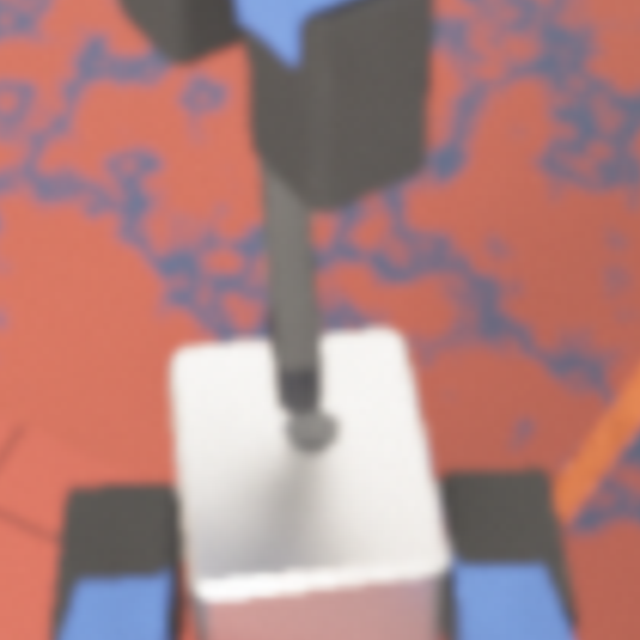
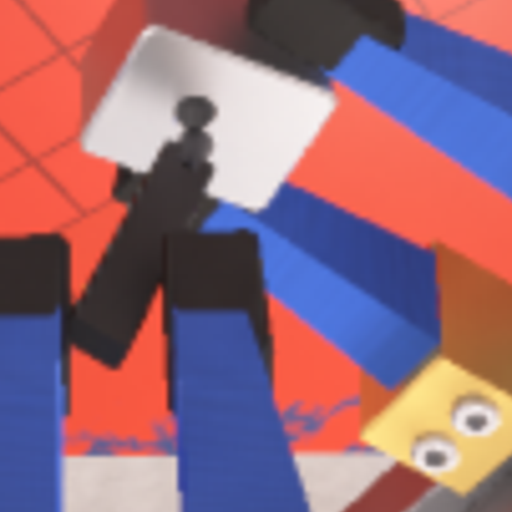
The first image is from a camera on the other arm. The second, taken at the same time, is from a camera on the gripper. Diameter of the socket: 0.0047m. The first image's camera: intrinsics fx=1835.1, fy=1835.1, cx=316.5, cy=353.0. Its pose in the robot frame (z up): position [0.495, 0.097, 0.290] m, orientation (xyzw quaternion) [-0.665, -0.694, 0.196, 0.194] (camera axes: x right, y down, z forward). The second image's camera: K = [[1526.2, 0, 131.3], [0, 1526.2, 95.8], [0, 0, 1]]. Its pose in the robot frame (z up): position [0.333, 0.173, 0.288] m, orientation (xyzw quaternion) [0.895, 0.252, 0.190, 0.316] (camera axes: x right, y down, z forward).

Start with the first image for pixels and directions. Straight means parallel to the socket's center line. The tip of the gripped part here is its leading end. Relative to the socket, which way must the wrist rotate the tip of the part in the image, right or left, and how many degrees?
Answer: Left, 3 degrees
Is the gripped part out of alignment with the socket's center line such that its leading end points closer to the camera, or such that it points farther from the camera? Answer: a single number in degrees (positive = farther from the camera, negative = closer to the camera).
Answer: -19
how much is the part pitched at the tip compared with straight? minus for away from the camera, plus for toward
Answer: +19°
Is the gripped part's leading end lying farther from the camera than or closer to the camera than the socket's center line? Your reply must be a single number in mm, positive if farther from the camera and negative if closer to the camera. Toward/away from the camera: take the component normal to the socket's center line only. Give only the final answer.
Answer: -0.6
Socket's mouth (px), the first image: [312, 428]
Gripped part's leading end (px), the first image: [300, 402]
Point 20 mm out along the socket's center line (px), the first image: [311, 244]
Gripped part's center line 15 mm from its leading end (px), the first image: [286, 221]
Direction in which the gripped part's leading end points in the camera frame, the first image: [0.06, 0.88, 0.47]
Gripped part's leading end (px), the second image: [196, 141]
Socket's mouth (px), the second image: [195, 113]
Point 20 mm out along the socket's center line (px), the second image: [206, 233]
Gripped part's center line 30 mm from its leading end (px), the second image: [116, 299]
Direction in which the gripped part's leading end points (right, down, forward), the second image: [0.29, -0.47, 0.83]
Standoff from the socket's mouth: 3.9 mm
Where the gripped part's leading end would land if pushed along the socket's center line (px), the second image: [194, 120]
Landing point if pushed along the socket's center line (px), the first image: [301, 434]
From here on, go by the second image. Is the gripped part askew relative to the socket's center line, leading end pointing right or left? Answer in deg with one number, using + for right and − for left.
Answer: +17
